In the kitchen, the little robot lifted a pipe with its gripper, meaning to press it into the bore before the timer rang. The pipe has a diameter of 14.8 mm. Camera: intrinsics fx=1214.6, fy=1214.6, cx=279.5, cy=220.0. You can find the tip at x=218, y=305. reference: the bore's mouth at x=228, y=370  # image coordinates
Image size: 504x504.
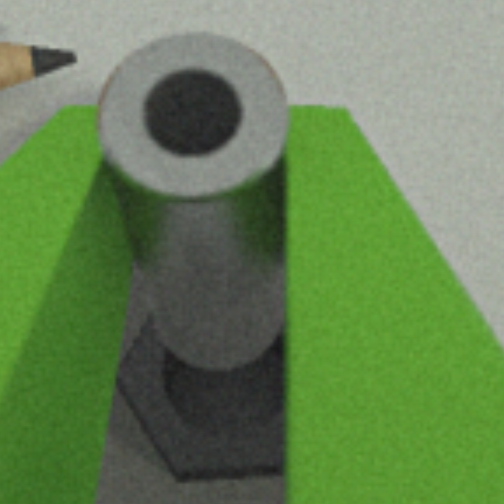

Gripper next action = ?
It's lined up and straight, so push it straight in.
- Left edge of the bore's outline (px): x=162, y=379
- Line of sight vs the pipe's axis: 19 deg
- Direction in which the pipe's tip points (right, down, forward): [0.00, 0.38, 0.92]
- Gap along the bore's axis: 26.1 mm
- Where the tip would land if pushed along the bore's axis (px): x=227, y=368
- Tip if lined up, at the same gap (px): x=220, y=307
